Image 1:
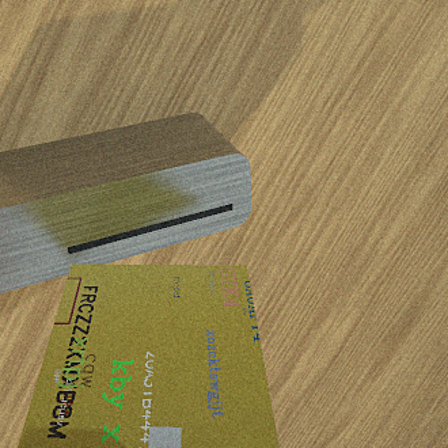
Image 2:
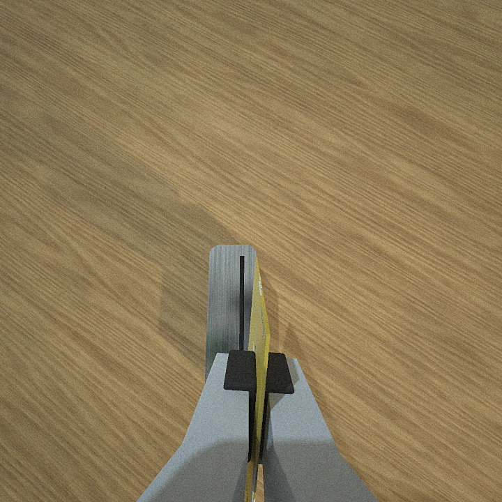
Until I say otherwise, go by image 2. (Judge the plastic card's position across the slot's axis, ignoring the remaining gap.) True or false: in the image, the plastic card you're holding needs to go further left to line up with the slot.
True
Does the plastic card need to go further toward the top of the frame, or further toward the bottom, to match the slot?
Further toward the top
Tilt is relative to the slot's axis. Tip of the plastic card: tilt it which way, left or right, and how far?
1.7° to the right
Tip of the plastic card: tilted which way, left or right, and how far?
1.7° to the left
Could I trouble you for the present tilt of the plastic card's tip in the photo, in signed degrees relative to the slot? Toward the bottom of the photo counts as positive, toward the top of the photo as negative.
-19.1°
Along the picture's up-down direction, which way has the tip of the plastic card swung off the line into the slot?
Upward
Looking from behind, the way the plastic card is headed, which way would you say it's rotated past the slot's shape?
Clockwise.
